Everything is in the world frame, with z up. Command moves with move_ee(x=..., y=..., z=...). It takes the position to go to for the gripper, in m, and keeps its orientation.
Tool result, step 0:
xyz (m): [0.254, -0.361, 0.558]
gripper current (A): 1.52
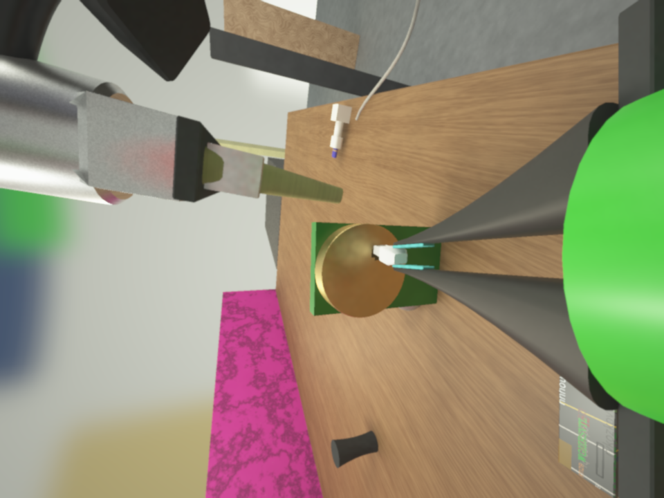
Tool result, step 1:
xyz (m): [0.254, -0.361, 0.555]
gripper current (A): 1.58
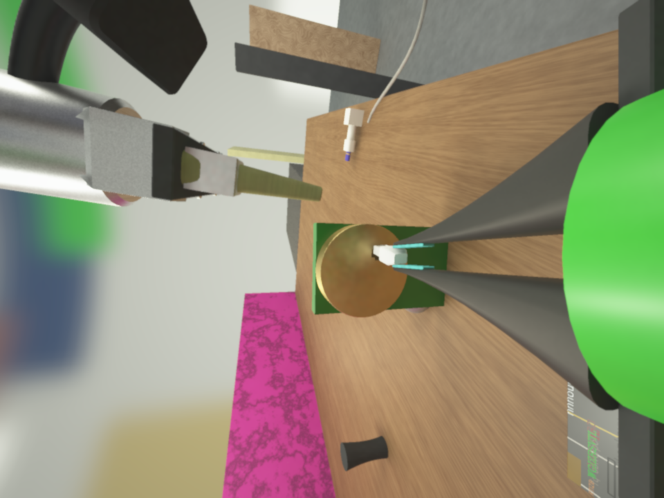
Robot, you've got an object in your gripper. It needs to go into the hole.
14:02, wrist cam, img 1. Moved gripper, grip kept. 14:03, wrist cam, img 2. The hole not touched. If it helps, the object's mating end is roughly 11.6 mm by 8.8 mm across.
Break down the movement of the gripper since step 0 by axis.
[0.000, 0.000, -0.003]
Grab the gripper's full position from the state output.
[0.254, -0.361, 0.555]
